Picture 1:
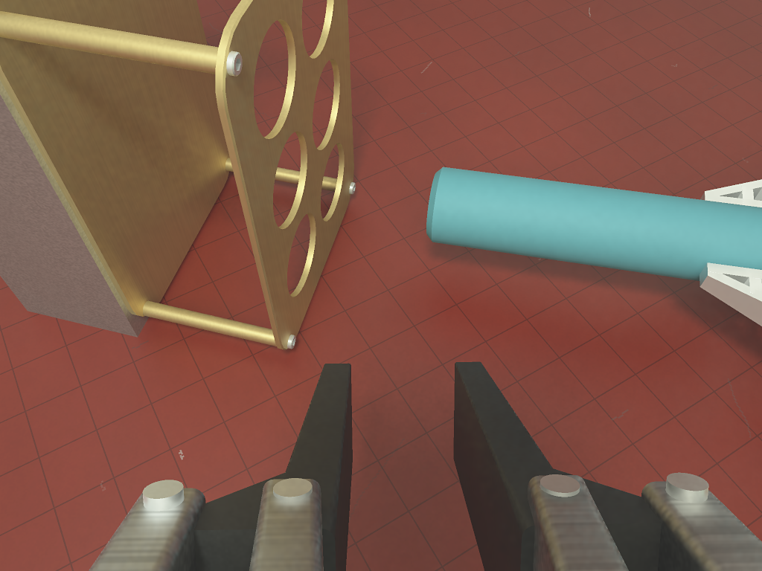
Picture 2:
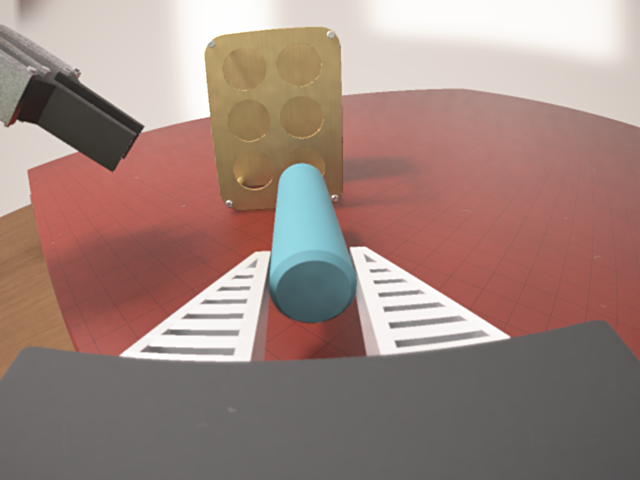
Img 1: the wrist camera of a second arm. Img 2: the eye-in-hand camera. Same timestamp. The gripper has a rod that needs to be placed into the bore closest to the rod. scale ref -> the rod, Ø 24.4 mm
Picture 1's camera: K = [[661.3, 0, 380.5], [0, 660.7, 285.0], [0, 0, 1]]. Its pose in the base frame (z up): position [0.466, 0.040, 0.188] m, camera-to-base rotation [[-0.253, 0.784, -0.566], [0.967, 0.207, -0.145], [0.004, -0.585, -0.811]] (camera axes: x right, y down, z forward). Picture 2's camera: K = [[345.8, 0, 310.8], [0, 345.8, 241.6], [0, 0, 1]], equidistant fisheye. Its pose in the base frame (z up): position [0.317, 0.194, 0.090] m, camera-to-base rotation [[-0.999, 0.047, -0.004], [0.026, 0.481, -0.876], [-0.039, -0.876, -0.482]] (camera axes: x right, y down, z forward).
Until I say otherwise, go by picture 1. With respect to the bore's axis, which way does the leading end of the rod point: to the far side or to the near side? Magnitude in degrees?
Far side, 1 deg
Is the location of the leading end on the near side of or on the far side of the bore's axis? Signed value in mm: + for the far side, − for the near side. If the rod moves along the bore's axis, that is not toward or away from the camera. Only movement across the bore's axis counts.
-1.4
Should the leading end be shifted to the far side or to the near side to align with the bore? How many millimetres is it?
Far side, 1.4 mm
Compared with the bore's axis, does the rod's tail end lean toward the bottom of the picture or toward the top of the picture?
Up
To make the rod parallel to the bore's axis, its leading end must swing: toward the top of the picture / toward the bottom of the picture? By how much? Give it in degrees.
Up, 3 deg
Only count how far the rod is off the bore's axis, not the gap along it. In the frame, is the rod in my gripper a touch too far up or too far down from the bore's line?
down
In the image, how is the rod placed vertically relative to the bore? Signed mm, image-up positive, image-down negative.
-0.7 mm
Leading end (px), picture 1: (432, 204)
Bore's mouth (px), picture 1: (332, 182)
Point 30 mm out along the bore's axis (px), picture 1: (420, 199)
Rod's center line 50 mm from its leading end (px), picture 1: (590, 225)
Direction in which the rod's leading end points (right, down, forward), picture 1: [-0.97, -0.15, 0.16]
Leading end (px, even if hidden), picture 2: (301, 184)
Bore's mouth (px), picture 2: (304, 167)
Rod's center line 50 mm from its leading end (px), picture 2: (305, 220)
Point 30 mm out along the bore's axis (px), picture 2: (304, 183)
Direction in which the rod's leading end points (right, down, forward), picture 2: [-0.06, -0.44, 0.90]
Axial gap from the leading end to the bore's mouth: 34.0 mm
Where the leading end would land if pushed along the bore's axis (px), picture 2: (301, 167)
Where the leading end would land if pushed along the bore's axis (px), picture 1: (331, 184)
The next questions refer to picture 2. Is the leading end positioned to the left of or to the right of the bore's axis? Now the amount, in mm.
Left, 1.5 mm
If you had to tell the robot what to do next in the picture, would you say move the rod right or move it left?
I'd say move it right.
